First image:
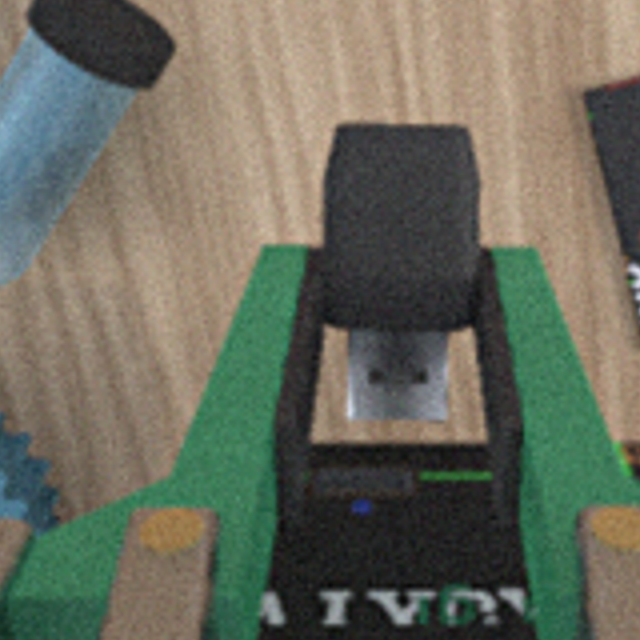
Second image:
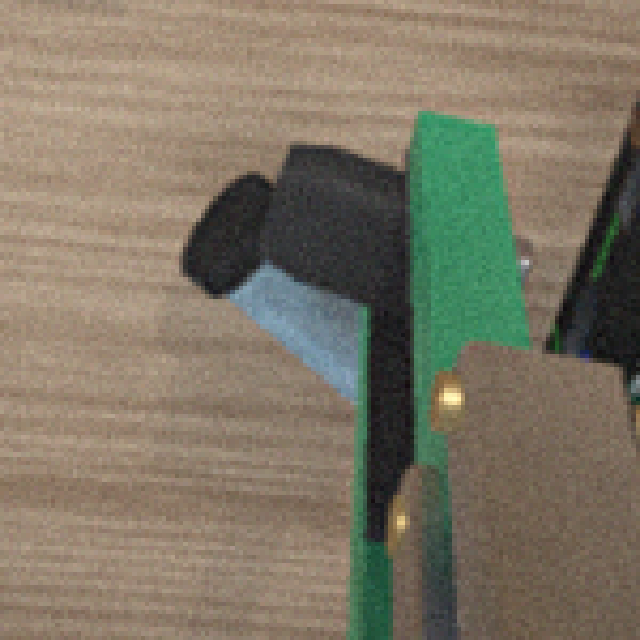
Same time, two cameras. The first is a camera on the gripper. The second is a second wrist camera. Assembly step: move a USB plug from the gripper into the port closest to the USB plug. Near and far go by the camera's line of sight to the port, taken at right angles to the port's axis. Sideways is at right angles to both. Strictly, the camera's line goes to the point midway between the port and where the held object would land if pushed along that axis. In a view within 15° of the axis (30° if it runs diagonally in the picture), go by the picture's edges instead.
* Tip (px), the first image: (397, 414)
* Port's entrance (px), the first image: (363, 482)
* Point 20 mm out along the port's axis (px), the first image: (362, 340)
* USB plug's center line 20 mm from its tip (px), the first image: (400, 255)
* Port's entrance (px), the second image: (580, 325)
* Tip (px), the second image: (519, 286)
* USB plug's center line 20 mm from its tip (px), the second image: (380, 236)
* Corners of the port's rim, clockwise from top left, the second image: (590, 277), (596, 305), (569, 374), (564, 344)
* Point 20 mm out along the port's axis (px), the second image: (439, 296)
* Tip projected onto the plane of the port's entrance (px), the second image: (589, 301)
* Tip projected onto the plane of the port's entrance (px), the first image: (397, 481)
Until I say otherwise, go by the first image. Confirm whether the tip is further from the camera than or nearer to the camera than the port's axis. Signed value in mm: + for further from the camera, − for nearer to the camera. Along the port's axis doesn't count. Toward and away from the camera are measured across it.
0
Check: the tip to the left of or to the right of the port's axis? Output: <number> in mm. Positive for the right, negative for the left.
4
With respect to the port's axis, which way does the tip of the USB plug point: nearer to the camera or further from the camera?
Nearer
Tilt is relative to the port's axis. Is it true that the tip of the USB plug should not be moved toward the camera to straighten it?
Yes
